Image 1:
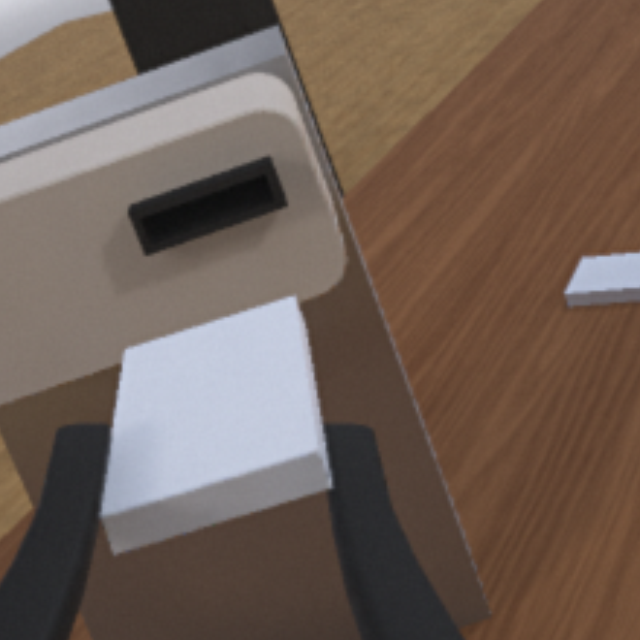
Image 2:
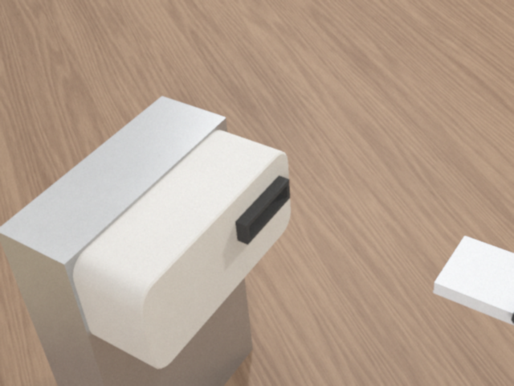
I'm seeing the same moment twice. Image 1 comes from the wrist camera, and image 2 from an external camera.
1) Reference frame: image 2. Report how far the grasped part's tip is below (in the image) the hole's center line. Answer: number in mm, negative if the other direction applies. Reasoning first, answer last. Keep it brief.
Leading end at (449, 263), hole at (269, 211)
Gap along the axis ≈ 69.3 mm
Pushed straight in, it lands at (273, 196)
Its miss has a component of 15.0 px up in the image
Scale that way ≈ 2.69 px/mm
Offset = 15.0 / 2.69 = 5.6 mm
Answer: -5.6

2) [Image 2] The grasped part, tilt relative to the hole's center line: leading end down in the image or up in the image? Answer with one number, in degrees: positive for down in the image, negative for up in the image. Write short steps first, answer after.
Leading end at (449, 263)
20 mm back along its center line: (508, 286)
If it were straight, that would be at (508, 286)
The difference has a component of 0.0 px down in the image
At about 3.13 px/mm, that's 0.0 / 3.13 = 0.0 mm
Its back end leans asin(0.0 / 20) = 0° that way
Answer: 0

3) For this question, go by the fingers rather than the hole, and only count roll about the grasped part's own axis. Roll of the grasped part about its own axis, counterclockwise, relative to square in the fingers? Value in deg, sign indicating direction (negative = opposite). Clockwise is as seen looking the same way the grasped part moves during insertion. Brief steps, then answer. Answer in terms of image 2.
Across its leading end, its midline runs from (433, 287) to (463, 241)
Square in the fingers, that would run from (435, 277) to (461, 250)
So it's rolled about 19° counterclockwise
Answer: 19

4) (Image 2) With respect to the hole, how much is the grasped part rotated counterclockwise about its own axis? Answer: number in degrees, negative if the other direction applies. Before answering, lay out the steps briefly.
Across its leading end, its midline runs from (433, 287) to (463, 241)
Matched to the hole, that would run from (433, 288) to (463, 240)
So it's rolled about 1° clockwise
Answer: -1

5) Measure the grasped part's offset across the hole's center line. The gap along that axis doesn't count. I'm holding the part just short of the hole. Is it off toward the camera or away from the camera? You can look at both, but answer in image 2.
It's off toward the camera.

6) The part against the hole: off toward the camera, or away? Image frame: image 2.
toward the camera

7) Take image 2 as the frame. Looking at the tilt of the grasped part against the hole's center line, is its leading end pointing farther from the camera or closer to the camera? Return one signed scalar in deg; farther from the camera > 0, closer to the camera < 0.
0
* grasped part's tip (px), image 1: (215, 337)
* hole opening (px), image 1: (207, 209)
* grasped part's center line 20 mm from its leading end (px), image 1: (215, 407)
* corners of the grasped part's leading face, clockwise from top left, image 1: (125, 348), (294, 294), (305, 326), (136, 379)
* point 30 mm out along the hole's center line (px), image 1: (206, 268)
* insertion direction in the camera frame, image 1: [0.00, -0.22, 0.98]
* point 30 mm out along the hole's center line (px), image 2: (339, 239)
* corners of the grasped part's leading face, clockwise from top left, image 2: (464, 235), (462, 246), (432, 292), (434, 282)
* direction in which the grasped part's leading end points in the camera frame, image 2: [-0.83, -0.32, 0.45]
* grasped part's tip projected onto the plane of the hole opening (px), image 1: (215, 182)
